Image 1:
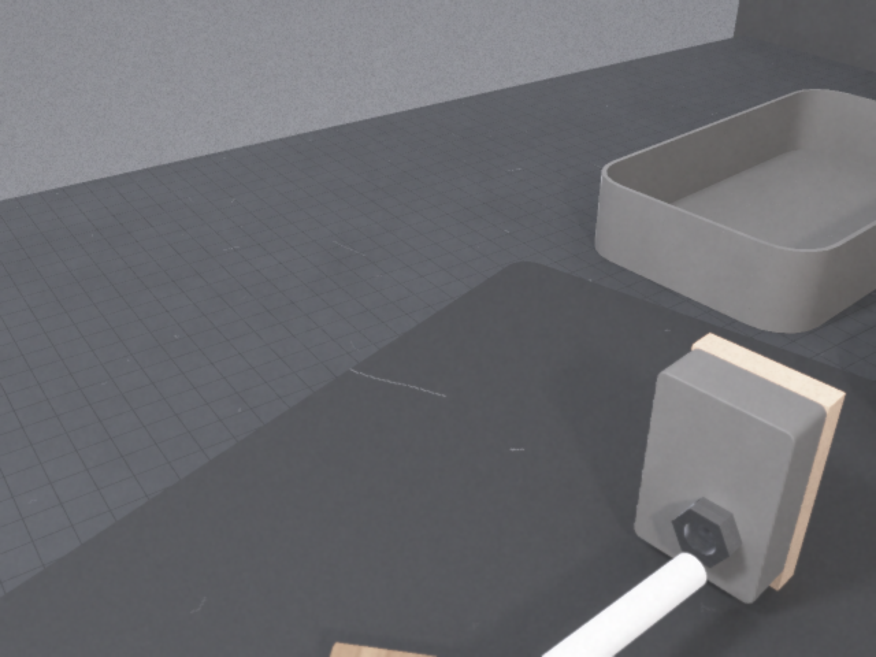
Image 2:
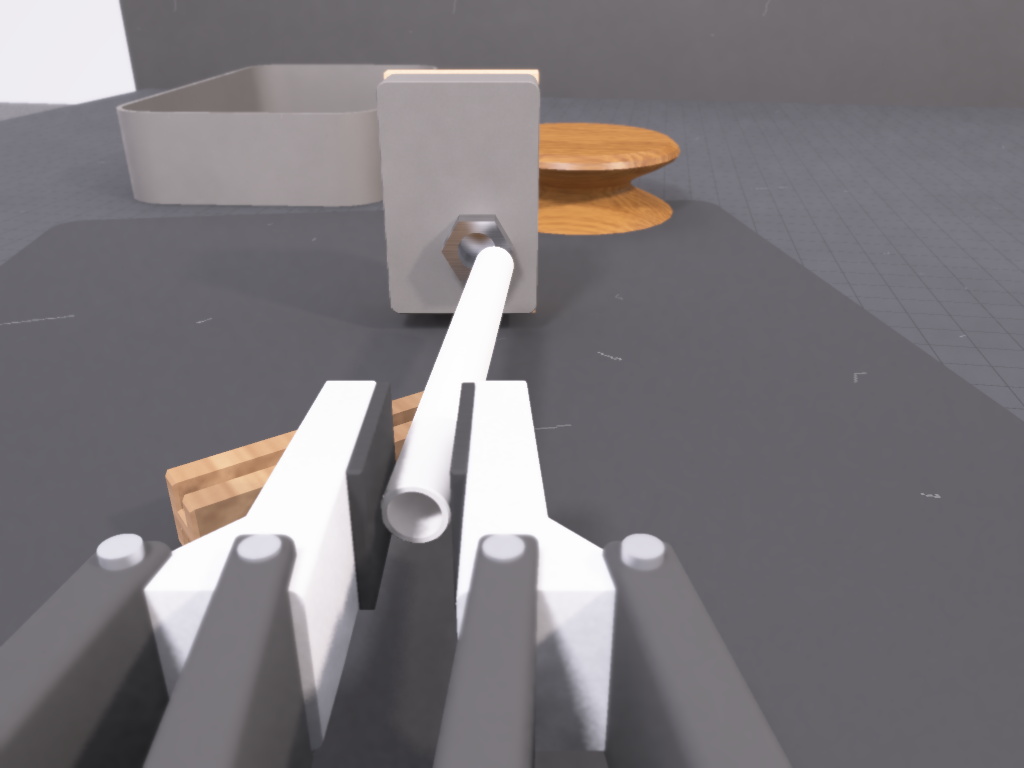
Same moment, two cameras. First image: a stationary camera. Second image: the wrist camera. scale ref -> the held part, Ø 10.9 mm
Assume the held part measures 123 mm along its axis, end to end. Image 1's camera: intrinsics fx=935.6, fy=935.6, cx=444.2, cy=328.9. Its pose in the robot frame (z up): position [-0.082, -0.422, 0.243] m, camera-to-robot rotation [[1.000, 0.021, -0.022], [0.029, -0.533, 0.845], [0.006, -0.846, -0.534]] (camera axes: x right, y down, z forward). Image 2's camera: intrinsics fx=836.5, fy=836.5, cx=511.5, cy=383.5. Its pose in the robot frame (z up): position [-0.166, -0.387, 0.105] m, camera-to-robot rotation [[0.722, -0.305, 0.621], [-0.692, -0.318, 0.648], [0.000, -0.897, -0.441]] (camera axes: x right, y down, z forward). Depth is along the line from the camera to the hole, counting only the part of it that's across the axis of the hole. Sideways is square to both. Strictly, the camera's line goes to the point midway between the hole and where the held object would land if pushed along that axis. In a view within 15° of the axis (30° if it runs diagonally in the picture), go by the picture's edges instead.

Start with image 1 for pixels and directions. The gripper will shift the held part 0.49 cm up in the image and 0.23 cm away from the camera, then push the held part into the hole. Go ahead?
No. Tilt the held part's back end 4° down in the image, pivoting on its tip. Then make that move, and push it straight in.
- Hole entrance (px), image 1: x=699, y=538
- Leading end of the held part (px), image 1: x=691, y=569
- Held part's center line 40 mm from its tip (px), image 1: x=602, y=637
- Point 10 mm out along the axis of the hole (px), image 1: x=682, y=554
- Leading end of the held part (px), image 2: x=494, y=265
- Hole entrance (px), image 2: x=476, y=251
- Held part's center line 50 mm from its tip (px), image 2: x=473, y=332
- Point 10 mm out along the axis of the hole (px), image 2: x=475, y=262
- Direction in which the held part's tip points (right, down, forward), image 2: [0.08, -0.44, 0.90]
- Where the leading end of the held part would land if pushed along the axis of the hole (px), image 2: x=495, y=251
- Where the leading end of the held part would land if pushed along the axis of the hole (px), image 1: x=715, y=547
